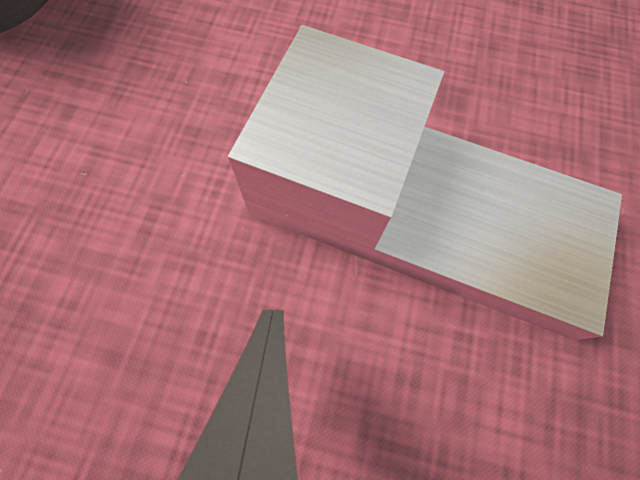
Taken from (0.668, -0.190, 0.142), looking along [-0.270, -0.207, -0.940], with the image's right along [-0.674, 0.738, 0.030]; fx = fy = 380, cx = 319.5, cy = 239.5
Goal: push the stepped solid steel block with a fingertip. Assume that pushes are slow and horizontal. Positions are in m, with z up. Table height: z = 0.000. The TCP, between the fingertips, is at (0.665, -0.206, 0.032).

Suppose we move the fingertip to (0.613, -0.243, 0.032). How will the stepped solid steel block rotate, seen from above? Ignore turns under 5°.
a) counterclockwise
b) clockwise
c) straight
b
